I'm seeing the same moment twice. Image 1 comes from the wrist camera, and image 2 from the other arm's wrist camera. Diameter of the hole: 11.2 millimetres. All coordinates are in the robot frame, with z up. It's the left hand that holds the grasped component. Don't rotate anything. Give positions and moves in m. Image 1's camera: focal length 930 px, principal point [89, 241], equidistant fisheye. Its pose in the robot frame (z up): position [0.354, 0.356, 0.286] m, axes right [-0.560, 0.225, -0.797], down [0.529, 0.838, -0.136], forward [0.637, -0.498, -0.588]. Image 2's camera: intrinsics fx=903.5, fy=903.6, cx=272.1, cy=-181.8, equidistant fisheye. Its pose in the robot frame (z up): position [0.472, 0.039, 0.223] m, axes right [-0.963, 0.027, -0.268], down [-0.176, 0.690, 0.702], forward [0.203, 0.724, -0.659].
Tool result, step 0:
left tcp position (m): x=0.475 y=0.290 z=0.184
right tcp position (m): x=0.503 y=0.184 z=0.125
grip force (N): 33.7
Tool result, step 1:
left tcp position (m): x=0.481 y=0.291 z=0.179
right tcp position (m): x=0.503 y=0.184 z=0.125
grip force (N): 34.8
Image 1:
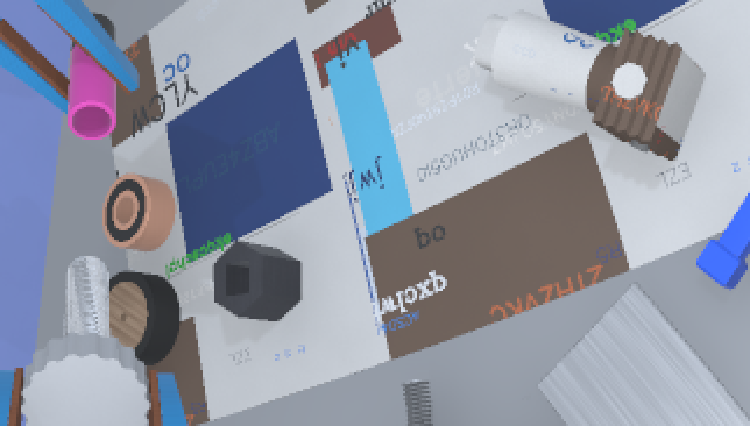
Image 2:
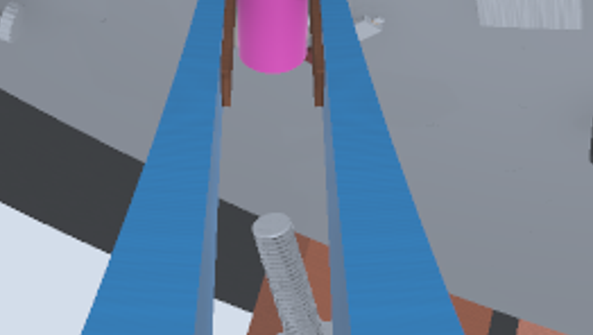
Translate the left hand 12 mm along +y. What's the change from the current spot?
x=0.000 y=0.012 z=0.000
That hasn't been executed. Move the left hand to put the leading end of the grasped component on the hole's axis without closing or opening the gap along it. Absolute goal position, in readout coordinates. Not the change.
x=0.481 y=0.291 z=0.179
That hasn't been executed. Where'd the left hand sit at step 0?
x=0.475 y=0.290 z=0.184
